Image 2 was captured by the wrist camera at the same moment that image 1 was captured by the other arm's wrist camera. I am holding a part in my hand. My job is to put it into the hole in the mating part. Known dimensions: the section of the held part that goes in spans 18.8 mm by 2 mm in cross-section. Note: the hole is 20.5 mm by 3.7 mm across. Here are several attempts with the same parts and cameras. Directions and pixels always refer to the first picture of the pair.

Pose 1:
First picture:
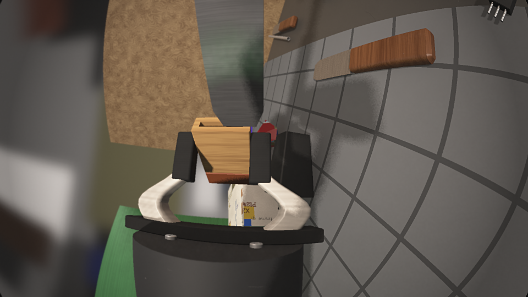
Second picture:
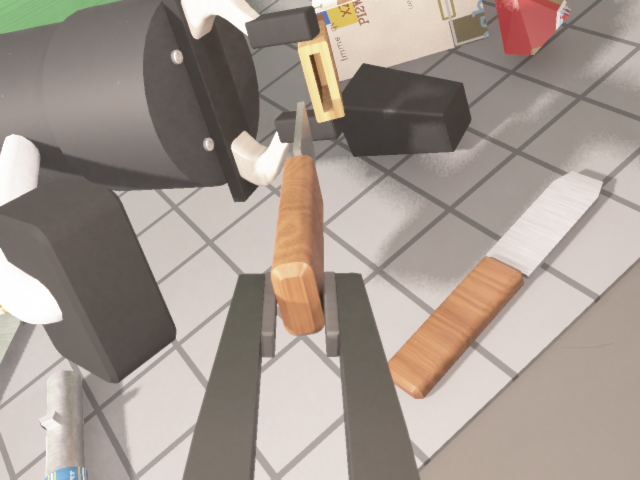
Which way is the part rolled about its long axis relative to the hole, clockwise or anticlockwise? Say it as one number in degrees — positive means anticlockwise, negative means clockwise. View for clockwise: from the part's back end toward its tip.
-3
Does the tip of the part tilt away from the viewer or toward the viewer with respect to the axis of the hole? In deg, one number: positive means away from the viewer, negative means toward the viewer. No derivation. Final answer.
0
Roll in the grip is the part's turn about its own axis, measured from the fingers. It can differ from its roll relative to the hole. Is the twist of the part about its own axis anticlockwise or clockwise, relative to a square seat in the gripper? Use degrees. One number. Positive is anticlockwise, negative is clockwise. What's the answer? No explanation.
12
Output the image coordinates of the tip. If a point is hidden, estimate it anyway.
[239, 125]
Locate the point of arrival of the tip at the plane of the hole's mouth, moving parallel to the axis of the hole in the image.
[240, 136]
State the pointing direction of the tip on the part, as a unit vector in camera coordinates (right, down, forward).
[0.00, 0.66, 0.75]

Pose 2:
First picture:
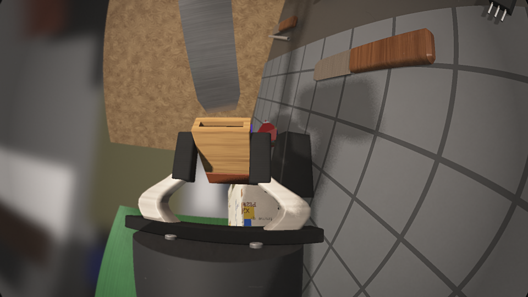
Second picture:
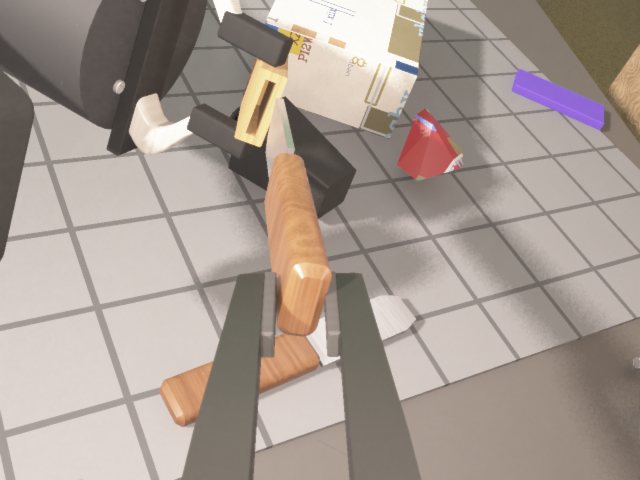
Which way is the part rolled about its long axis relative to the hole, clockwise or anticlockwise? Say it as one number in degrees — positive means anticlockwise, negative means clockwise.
9
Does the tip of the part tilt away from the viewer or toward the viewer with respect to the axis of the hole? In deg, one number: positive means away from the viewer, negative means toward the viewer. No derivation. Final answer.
-5
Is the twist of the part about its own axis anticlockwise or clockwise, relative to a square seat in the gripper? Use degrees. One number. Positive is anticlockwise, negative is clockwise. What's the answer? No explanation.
-13
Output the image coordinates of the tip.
[221, 111]
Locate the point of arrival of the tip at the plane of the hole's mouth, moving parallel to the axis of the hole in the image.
[222, 117]
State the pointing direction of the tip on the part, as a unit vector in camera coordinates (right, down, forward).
[0.03, 0.72, 0.69]

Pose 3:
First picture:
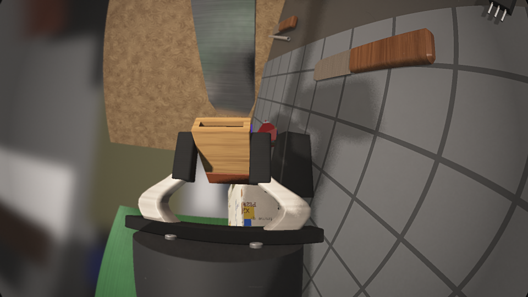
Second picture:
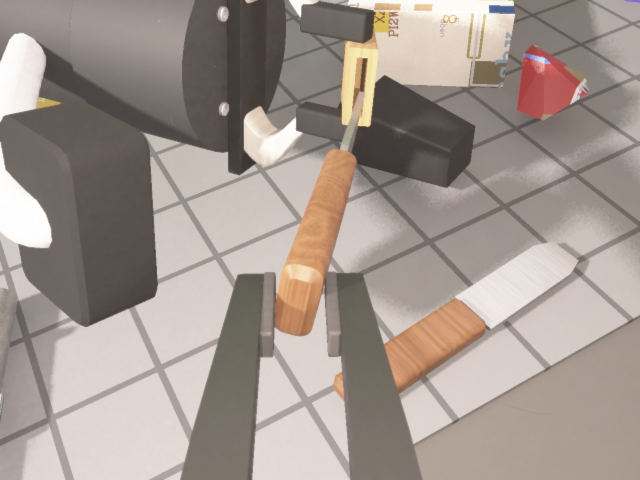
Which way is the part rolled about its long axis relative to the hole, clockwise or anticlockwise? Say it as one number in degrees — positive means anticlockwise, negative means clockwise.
-7
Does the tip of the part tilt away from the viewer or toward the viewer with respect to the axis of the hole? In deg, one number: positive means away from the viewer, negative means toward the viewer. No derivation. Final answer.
8
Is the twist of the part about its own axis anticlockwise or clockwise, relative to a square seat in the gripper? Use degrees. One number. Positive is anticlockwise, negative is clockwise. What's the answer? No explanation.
-10
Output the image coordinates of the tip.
[233, 114]
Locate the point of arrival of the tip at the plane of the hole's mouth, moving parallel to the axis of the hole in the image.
[234, 123]
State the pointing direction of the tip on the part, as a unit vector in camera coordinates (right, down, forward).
[-0.04, 0.57, 0.82]

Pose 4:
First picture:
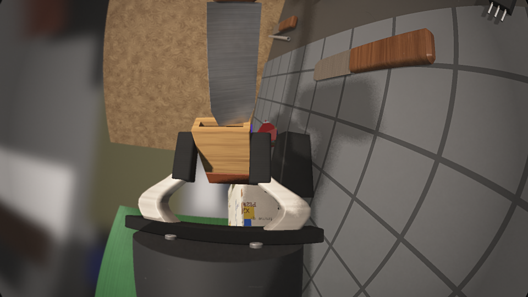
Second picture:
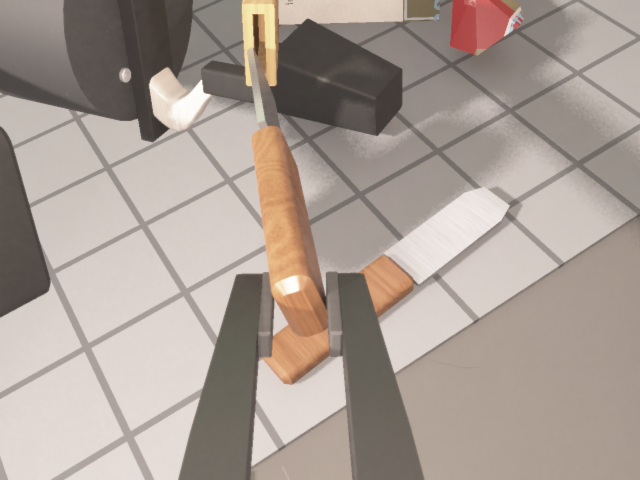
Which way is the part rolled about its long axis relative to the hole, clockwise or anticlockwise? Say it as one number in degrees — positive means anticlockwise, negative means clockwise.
19
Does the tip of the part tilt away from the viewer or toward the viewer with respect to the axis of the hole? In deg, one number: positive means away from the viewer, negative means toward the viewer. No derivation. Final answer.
-6
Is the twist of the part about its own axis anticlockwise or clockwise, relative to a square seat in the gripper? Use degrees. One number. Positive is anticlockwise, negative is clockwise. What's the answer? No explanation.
19
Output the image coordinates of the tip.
[233, 123]
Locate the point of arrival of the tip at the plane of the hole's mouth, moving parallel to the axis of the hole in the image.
[233, 124]
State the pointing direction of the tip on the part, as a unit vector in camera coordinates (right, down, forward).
[-0.07, 0.76, 0.65]

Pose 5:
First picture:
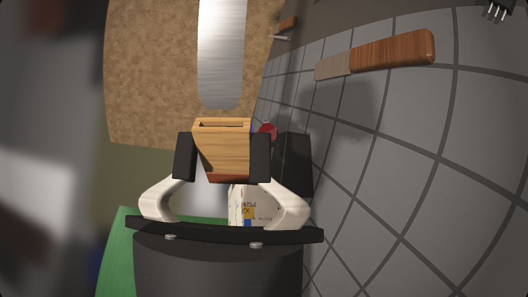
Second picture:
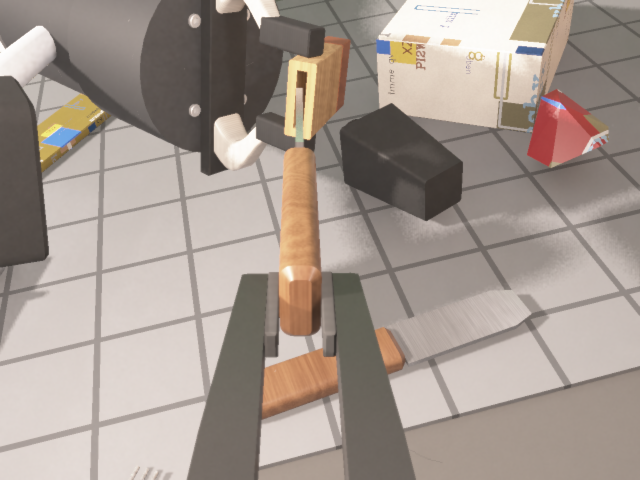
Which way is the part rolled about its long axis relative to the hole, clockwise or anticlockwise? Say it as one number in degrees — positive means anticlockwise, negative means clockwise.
4
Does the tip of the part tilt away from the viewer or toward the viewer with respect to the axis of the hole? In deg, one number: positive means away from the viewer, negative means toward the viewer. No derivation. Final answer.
-18
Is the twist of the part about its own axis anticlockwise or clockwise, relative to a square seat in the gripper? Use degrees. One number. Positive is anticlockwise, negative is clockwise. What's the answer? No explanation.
0
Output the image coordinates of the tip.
[220, 109]
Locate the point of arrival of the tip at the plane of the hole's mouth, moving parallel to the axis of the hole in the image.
[221, 121]
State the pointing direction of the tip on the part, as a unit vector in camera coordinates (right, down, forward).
[-0.07, 0.88, 0.47]
